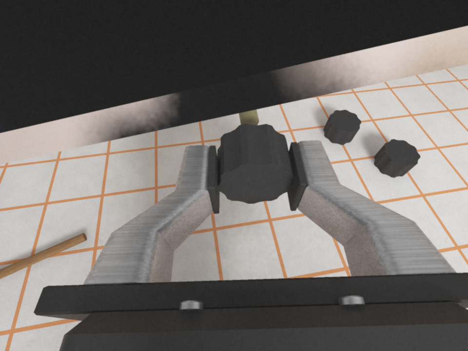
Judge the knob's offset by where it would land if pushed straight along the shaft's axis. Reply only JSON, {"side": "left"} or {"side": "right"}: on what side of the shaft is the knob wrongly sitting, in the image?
{"side": "left"}
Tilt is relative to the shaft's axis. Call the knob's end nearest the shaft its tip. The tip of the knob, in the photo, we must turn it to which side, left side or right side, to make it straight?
left
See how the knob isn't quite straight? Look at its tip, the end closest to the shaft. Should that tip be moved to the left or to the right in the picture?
Left
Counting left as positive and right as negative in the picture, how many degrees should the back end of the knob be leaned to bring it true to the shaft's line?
-4.5°
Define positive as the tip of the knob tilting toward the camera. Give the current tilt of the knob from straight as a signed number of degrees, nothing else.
-2.2
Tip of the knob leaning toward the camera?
No
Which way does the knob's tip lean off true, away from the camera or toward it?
Away
